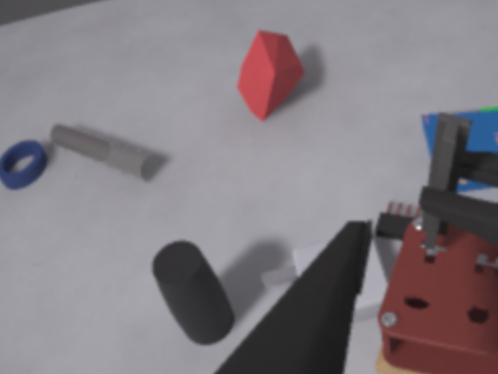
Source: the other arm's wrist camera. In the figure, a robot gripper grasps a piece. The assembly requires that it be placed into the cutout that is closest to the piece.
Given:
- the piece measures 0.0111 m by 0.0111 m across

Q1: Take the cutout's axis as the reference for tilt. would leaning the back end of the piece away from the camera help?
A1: yes
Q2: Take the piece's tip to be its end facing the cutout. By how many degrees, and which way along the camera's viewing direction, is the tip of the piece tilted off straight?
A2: 9.2° away from the camera
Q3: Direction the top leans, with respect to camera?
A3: Toward the camera.
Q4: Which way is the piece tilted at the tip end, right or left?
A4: Left
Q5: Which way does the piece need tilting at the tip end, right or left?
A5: Right
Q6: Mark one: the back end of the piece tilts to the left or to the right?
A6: right
